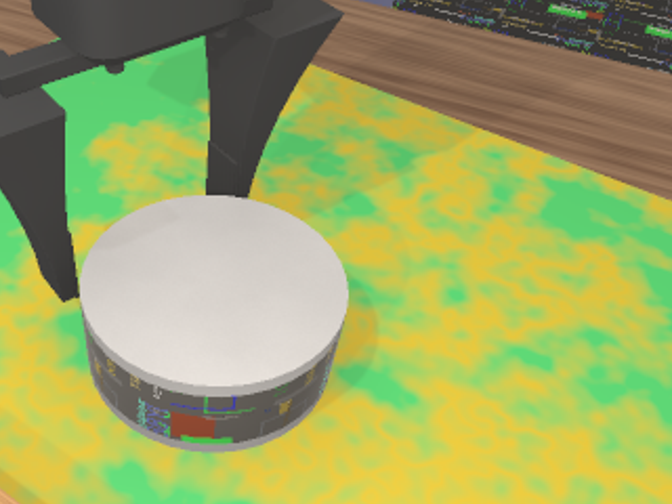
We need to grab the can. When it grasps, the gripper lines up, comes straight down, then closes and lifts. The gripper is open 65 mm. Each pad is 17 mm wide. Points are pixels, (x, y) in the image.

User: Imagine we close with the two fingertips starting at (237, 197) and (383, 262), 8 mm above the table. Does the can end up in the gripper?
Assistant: No.
